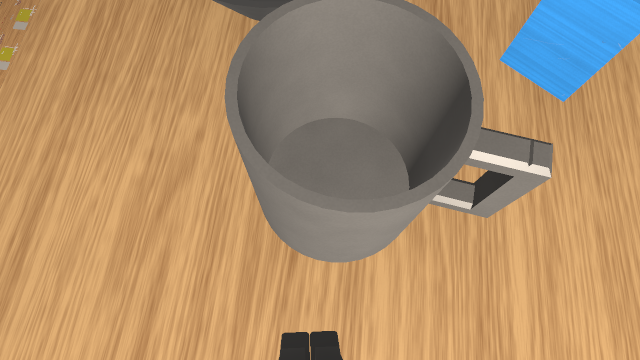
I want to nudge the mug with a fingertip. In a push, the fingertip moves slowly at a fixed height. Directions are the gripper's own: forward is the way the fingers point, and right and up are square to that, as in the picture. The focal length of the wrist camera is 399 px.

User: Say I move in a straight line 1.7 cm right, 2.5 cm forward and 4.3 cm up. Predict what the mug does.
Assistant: It slides along with almost no turn.
